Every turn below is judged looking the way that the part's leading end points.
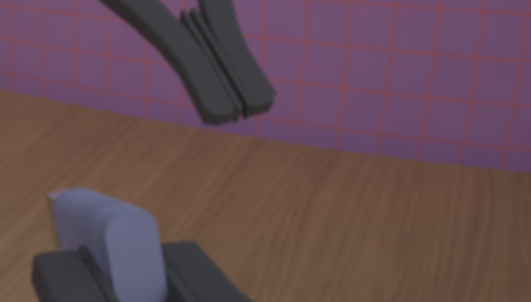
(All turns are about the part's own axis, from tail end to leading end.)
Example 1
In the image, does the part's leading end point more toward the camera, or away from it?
away
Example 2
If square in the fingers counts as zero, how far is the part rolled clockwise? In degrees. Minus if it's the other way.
-11
